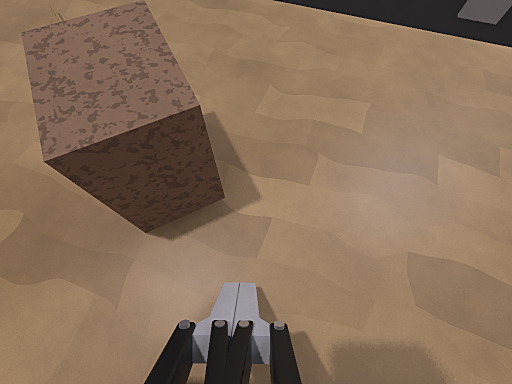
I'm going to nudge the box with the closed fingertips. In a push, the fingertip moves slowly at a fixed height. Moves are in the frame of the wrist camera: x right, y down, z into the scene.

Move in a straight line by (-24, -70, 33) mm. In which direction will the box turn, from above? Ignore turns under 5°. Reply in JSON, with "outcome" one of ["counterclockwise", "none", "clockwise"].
{"outcome": "counterclockwise"}

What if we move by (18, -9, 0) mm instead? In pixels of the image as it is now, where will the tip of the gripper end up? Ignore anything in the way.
(268, 278)

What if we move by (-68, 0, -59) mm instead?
(55, 351)

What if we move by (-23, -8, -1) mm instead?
(202, 280)
